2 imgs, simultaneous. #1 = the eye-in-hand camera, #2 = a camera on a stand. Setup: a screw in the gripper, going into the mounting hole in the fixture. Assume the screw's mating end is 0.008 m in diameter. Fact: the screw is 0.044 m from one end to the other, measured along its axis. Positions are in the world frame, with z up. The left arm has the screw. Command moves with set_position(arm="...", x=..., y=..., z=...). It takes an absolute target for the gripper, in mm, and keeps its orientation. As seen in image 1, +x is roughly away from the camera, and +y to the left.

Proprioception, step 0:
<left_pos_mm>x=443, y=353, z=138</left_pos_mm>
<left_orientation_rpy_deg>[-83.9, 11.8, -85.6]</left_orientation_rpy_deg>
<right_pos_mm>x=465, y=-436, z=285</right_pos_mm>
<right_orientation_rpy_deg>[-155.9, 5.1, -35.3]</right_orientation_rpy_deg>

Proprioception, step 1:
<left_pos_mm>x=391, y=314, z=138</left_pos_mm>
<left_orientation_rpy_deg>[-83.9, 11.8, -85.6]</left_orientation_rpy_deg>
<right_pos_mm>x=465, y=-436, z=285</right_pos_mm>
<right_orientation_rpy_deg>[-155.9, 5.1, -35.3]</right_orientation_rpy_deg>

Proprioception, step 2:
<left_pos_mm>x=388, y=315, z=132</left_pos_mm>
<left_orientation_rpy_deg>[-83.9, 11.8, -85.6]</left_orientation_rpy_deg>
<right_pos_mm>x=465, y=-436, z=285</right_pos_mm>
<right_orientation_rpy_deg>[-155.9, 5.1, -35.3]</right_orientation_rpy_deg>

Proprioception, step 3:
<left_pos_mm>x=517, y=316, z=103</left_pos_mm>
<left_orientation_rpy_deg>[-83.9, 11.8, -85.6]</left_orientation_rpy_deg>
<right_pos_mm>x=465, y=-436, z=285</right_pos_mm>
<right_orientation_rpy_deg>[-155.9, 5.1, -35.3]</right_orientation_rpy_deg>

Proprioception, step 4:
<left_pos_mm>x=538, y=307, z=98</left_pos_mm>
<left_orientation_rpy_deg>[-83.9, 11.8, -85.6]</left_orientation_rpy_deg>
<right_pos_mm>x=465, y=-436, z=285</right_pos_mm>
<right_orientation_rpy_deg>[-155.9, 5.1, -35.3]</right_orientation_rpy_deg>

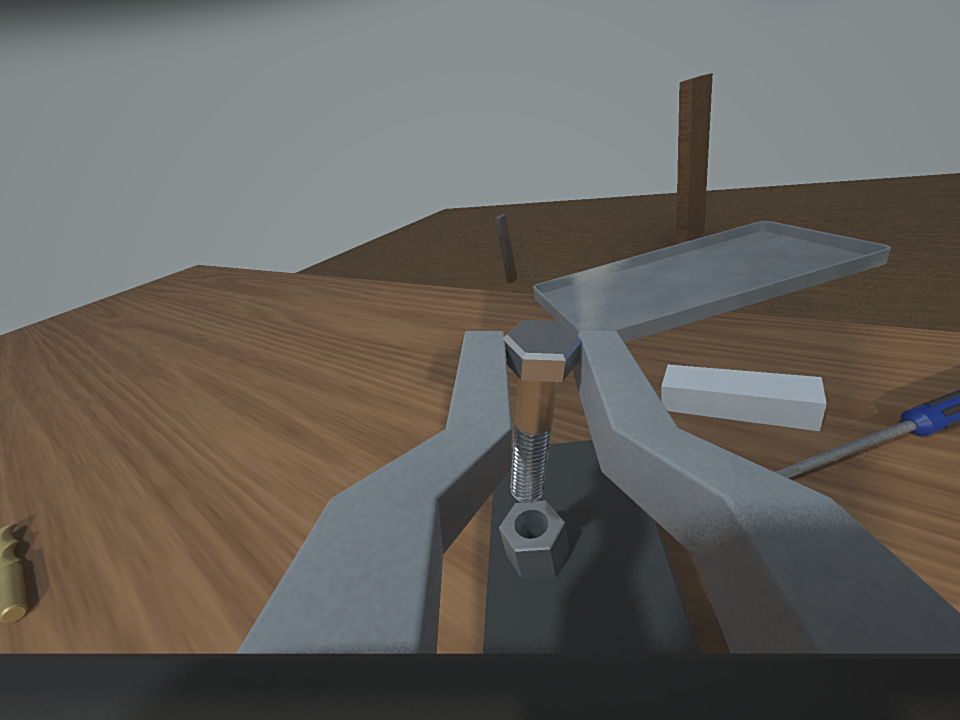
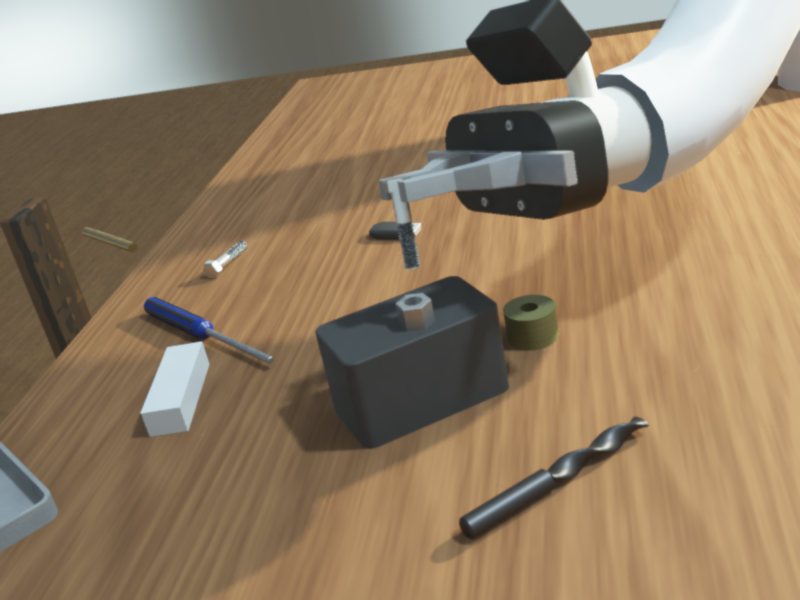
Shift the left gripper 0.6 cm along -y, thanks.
set_position(arm="left", x=538, y=301, z=98)

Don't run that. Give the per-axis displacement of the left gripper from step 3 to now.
x=21, y=-9, z=-5

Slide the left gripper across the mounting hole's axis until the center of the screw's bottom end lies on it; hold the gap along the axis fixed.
set_position(arm="left", x=542, y=308, z=98)
